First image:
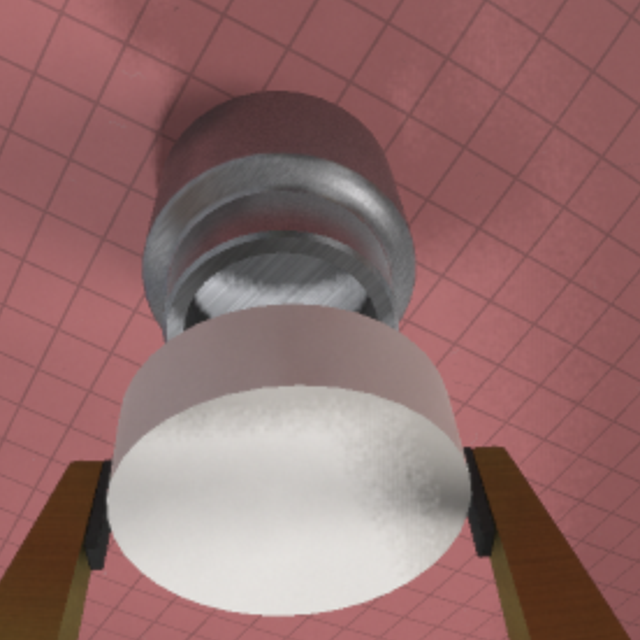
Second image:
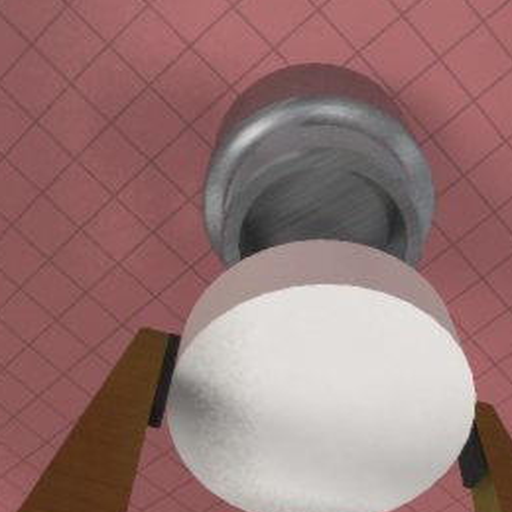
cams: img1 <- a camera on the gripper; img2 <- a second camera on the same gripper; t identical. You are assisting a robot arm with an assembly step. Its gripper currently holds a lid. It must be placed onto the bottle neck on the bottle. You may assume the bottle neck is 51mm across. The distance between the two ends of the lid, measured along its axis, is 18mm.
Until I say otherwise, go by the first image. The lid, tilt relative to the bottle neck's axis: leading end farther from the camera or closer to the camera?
closer
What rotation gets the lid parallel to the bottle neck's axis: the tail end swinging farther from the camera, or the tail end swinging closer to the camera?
closer
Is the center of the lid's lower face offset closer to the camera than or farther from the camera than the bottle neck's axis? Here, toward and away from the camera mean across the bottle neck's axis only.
closer
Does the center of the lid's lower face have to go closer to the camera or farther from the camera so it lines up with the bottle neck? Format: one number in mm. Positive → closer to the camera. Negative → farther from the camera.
-8.0
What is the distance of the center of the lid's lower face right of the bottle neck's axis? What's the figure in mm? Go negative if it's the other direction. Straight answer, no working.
0.2
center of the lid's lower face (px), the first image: (285, 435)
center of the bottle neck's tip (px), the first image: (281, 337)
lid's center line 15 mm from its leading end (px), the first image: (289, 503)
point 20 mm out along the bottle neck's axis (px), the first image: (283, 399)
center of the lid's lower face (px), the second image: (319, 365)
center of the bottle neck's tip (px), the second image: (323, 246)
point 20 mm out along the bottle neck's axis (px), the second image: (327, 287)
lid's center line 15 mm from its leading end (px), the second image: (321, 410)
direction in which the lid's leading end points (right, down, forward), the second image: [0.03, -0.36, 0.93]
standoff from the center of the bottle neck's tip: 38.8 mm
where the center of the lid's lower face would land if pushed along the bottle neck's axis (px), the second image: (312, 273)
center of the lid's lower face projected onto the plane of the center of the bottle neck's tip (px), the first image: (281, 305)
